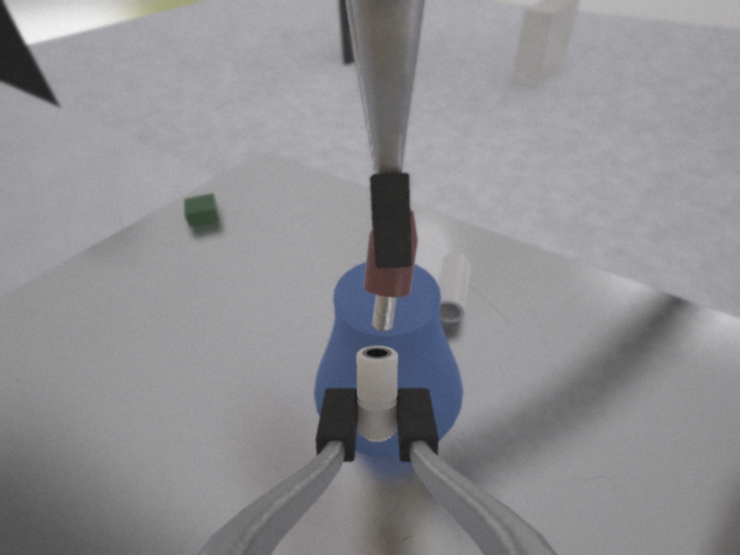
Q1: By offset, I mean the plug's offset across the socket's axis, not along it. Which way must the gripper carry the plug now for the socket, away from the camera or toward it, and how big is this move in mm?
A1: Toward the camera, 2 mm.
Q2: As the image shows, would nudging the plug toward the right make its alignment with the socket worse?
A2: Yes
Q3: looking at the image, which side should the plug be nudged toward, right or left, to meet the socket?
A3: left
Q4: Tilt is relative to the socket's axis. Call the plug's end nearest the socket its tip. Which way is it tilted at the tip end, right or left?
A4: left
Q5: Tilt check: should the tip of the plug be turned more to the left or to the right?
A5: right
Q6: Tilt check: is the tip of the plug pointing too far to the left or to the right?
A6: left
